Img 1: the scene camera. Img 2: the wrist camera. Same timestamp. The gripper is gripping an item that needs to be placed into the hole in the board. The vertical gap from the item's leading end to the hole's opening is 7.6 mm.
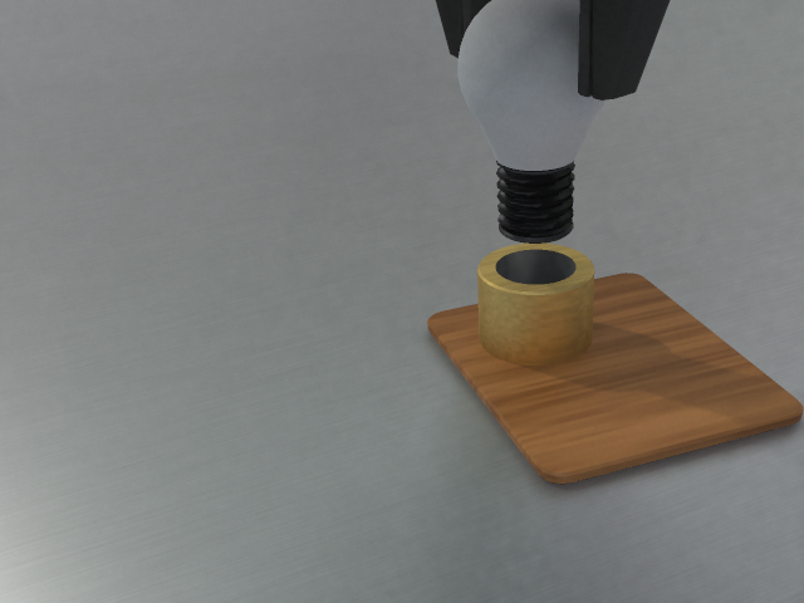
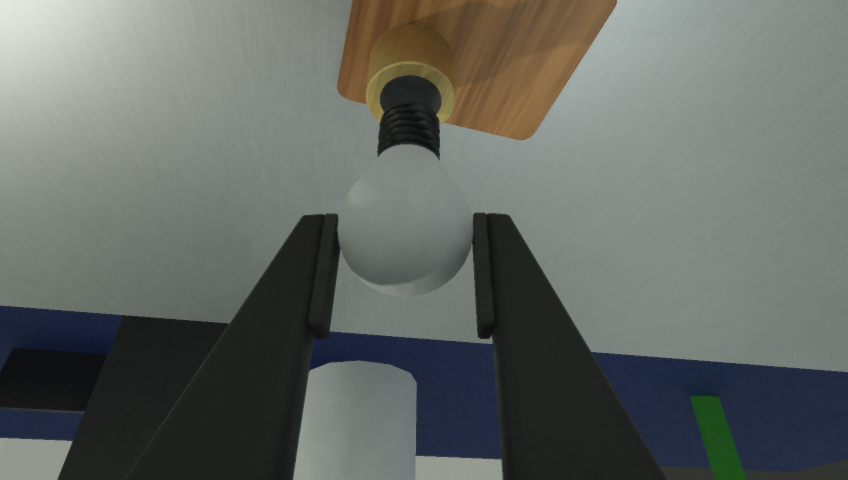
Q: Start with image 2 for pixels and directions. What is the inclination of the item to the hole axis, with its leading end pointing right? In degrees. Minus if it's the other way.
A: 0
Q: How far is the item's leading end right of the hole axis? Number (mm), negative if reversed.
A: 0.0
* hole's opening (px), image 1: (535, 266)
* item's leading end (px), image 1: (535, 228)
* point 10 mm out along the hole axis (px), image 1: (535, 216)
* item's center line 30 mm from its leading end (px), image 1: (535, 67)
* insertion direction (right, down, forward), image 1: [0.05, 0.88, 0.46]
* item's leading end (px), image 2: (409, 123)
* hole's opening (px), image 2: (410, 101)
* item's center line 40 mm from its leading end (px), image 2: (404, 272)
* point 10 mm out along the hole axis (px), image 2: (409, 130)
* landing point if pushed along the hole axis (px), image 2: (410, 101)
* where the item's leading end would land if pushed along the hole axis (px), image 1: (535, 266)
